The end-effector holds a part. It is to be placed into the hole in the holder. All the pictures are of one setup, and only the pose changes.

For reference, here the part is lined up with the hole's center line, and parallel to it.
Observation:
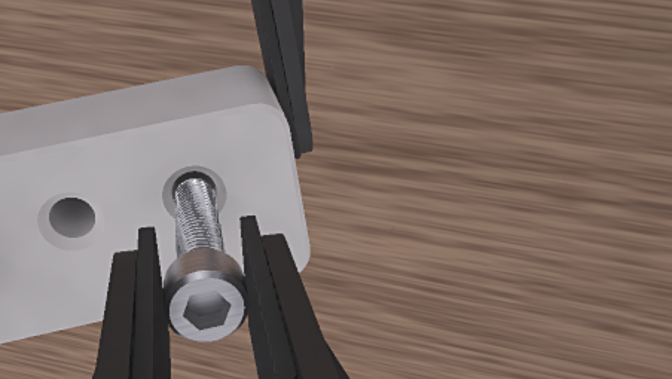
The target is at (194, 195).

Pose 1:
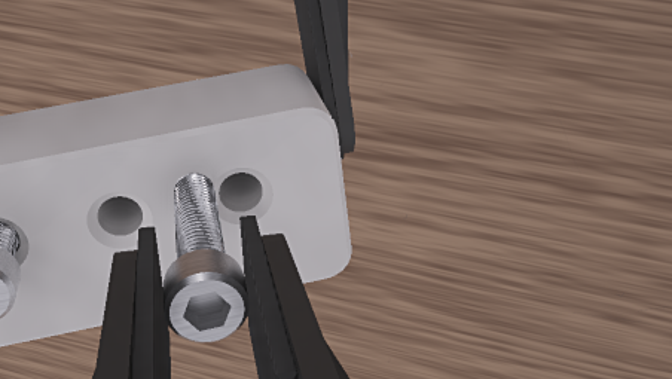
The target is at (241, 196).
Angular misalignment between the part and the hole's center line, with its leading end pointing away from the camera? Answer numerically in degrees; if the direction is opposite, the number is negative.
0
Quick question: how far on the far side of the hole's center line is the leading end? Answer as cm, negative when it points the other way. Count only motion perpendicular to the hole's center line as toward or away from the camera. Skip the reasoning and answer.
-0.30
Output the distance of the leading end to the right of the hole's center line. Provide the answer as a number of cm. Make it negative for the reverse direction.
-0.88
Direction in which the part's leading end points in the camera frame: [-0.16, -0.44, 0.88]
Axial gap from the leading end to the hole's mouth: 0.01 cm

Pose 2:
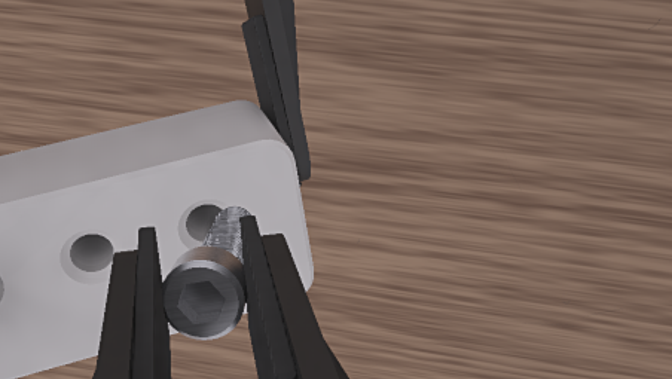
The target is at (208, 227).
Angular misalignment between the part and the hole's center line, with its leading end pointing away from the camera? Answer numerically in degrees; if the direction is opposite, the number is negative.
15
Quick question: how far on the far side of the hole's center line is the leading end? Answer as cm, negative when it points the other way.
-0.23
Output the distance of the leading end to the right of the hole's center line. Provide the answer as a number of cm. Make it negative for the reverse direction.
0.52
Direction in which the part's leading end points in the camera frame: [0.05, -0.24, 0.97]
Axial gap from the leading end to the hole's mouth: 0.79 cm

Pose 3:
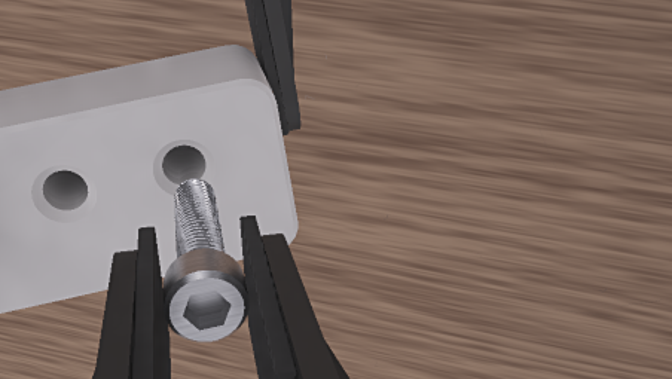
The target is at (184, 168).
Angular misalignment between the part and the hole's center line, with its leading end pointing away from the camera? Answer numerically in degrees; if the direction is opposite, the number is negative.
0
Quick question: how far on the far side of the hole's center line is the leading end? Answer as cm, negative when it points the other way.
0.31
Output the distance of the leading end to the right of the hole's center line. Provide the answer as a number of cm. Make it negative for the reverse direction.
0.14
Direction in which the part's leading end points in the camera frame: [-0.16, -0.41, 0.90]
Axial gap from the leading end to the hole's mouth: 0.67 cm

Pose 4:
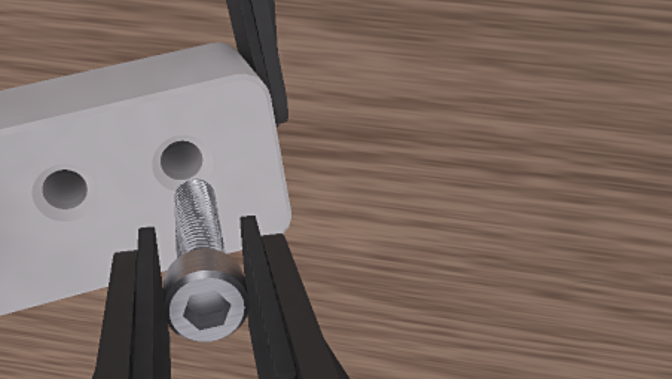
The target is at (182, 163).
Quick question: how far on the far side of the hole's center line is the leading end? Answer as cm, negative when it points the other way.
0.28
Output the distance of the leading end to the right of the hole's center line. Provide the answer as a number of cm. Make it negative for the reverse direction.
0.00
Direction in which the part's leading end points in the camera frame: [-0.16, -0.41, 0.90]
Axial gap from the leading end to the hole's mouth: 1.06 cm

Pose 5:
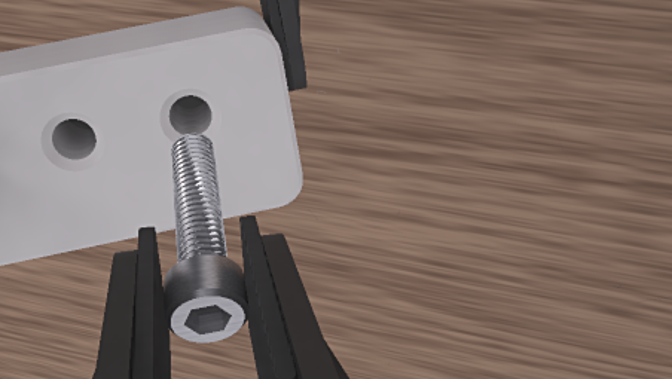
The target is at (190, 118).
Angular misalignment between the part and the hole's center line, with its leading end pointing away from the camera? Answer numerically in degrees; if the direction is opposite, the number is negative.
-20
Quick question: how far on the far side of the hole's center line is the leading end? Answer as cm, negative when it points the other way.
0.15
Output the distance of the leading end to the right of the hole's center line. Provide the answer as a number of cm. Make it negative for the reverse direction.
0.01
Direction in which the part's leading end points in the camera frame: [-0.15, -0.68, 0.72]
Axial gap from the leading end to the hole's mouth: 1.43 cm

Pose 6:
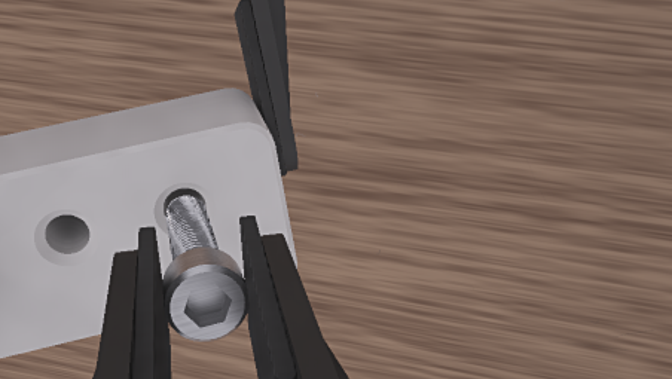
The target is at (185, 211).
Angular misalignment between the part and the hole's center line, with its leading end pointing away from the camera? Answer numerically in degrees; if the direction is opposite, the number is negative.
3
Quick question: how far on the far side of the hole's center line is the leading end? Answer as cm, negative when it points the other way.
-0.18
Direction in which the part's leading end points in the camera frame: [-0.21, -0.31, 0.93]
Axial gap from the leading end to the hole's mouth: 0.56 cm
